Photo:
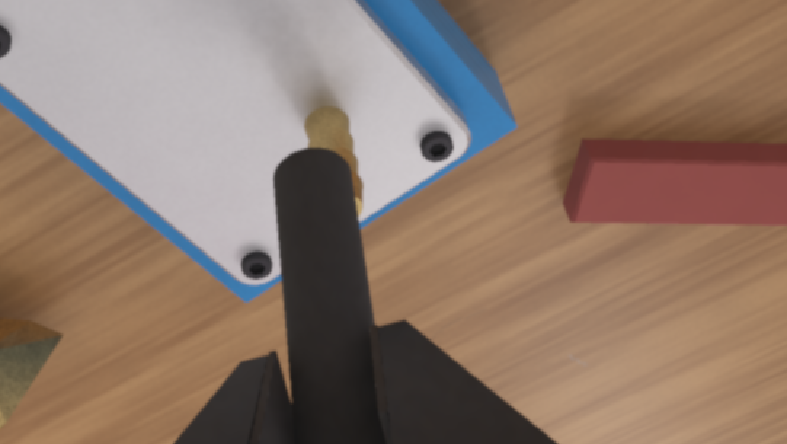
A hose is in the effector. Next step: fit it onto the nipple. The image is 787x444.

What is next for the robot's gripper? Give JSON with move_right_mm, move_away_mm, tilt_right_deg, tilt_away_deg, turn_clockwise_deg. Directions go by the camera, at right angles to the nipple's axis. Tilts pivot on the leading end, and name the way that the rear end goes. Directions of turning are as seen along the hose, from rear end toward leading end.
{"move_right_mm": 3.4, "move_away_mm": 11.5, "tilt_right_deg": 2, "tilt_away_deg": -2, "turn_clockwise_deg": 0}
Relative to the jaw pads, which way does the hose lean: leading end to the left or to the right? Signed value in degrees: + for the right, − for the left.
3
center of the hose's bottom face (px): (312, 176)
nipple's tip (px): (343, 209)
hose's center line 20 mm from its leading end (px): (324, 282)
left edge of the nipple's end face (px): (324, 212)
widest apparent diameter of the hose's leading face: 79 px
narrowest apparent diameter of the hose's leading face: 59 px
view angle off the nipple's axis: 40°
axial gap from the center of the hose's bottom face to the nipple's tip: 5.7 mm
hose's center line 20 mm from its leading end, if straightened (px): (329, 277)
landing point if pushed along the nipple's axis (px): (308, 151)
